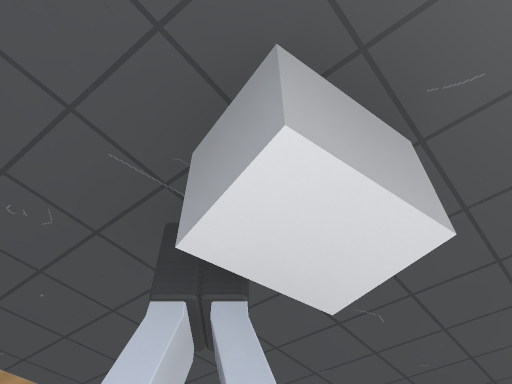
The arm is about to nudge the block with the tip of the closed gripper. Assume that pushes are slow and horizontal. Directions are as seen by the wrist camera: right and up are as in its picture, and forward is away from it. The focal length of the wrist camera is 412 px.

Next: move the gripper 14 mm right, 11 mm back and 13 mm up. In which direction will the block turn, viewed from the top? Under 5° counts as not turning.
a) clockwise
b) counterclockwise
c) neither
c
